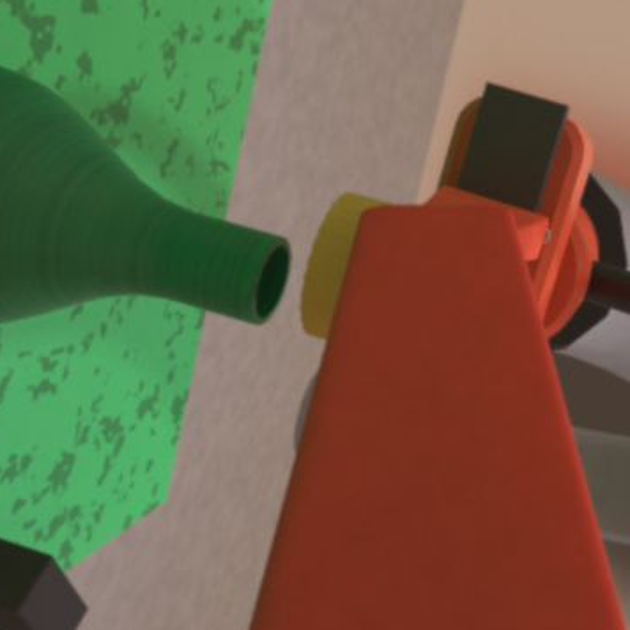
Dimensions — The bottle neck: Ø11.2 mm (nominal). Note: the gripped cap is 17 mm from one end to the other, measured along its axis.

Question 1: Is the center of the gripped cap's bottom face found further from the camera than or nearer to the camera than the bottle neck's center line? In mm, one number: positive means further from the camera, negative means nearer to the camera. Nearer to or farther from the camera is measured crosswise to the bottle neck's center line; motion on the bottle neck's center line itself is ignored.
+0.1
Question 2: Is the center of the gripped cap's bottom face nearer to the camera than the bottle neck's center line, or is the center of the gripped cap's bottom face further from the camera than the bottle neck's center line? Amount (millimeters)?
further, 0.1 mm
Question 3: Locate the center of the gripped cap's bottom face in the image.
x=330, y=263
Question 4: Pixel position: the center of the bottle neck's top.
x=272, y=281
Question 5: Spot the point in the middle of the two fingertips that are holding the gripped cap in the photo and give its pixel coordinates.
x=437, y=259
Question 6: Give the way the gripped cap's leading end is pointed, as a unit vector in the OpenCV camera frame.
[-0.96, -0.27, 0.12]
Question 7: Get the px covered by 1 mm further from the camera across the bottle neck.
2.8
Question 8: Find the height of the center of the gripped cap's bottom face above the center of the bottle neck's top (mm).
6.3 mm
